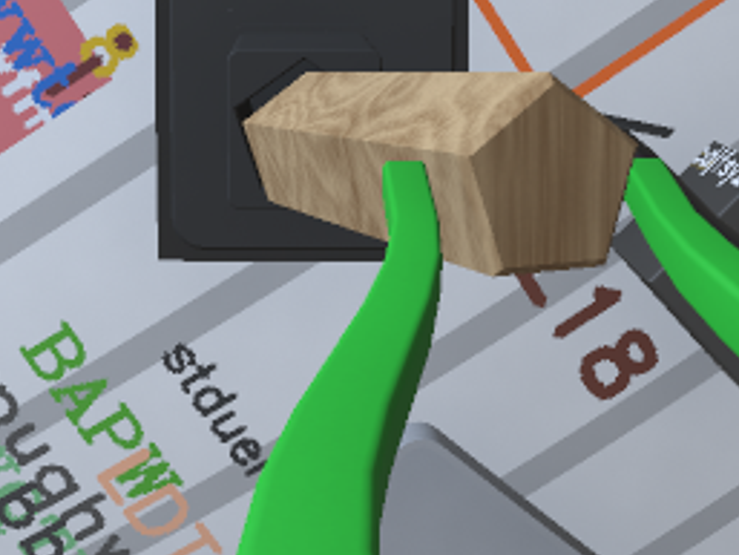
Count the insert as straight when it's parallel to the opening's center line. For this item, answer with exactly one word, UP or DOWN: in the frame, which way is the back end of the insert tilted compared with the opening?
UP
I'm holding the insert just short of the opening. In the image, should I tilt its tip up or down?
Up
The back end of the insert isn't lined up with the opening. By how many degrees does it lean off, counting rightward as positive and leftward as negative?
+17°
